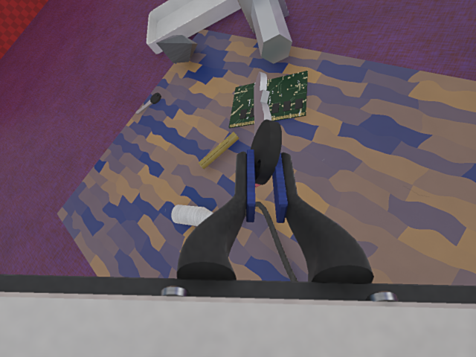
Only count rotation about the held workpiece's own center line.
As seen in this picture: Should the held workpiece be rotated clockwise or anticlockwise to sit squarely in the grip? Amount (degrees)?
18° anticlockwise
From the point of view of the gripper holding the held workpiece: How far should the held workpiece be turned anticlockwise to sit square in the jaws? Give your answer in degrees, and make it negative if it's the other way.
18
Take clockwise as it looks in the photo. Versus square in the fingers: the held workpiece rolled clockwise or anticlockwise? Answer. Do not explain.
clockwise
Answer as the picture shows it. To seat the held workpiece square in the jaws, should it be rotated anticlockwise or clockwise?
anticlockwise
